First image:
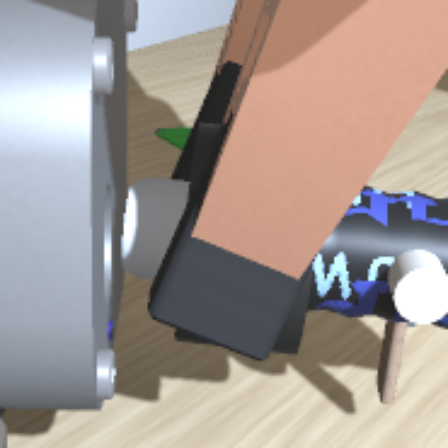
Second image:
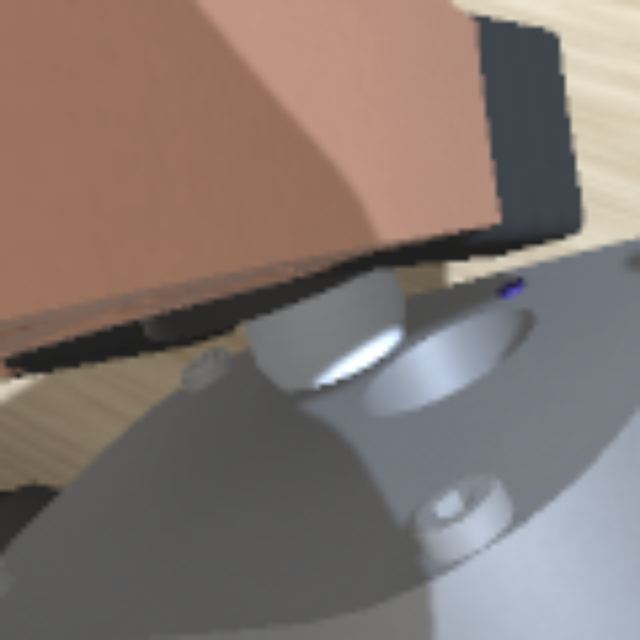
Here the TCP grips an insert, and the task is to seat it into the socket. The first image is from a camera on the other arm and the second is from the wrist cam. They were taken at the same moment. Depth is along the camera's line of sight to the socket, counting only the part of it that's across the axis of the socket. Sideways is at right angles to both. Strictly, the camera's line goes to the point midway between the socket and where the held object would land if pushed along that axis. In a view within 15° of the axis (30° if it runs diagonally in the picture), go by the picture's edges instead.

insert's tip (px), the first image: (127, 225)
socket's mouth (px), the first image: (108, 245)
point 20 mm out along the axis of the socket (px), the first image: (312, 248)
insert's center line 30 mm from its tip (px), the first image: (413, 258)
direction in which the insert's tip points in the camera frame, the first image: [-0.99, -0.11, 0.04]
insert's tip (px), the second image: (340, 358)
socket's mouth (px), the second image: (446, 359)
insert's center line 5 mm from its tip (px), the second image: (314, 282)
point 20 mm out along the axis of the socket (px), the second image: (319, 35)
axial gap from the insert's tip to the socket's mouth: 1.5 mm
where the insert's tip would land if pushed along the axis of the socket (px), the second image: (350, 379)
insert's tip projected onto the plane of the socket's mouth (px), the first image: (113, 225)

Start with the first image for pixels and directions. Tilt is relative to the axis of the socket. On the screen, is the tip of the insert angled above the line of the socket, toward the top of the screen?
Yes

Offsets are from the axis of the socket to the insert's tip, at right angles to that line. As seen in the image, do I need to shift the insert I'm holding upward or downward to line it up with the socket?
downward

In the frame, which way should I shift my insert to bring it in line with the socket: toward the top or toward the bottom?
bottom

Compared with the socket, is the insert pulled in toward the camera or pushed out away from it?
Pushed out

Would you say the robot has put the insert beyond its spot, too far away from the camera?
Yes

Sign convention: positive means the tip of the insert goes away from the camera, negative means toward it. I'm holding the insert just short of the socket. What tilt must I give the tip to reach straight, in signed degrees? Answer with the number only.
-2

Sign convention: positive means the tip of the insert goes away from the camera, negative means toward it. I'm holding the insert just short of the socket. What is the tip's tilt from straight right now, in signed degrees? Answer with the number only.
2

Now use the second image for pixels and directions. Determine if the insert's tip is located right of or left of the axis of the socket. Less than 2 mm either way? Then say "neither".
left
